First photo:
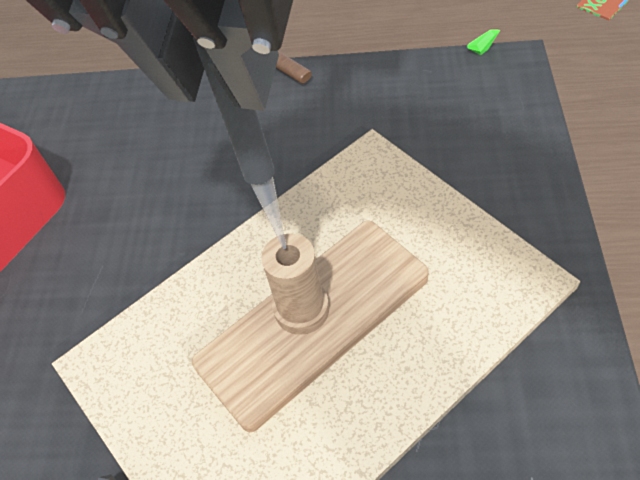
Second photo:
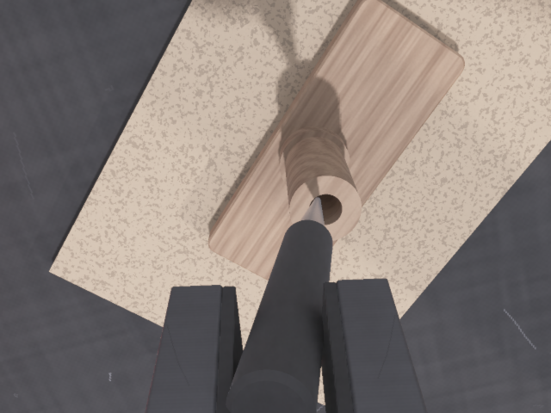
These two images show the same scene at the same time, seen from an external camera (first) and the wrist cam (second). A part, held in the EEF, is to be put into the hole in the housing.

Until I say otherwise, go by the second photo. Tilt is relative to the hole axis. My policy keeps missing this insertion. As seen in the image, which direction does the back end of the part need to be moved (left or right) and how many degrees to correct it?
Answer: Right, 6 degrees
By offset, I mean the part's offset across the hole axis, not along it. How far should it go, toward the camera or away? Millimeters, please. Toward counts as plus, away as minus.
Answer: -4 mm
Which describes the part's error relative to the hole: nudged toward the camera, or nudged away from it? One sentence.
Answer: It's nudged toward the camera.
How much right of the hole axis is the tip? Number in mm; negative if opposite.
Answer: -2
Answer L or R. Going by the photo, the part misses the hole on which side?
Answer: L
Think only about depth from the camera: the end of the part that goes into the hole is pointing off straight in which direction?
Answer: Away from the camera
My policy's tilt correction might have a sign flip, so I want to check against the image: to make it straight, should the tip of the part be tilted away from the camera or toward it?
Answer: The tip should be tilted toward the camera.
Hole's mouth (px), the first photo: (287, 255)
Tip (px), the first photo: (284, 247)
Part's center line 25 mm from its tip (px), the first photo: (269, 204)
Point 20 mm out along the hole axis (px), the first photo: (280, 227)
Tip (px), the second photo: (317, 200)
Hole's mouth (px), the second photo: (325, 209)
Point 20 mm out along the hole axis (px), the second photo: (332, 238)
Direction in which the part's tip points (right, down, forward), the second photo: [0.14, -0.28, 0.95]
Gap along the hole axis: 0 mm
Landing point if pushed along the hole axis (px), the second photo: (317, 199)
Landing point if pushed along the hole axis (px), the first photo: (284, 247)
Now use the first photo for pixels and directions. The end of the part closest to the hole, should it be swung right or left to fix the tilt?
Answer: It should be swung left.
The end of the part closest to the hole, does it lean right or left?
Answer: It leans right.
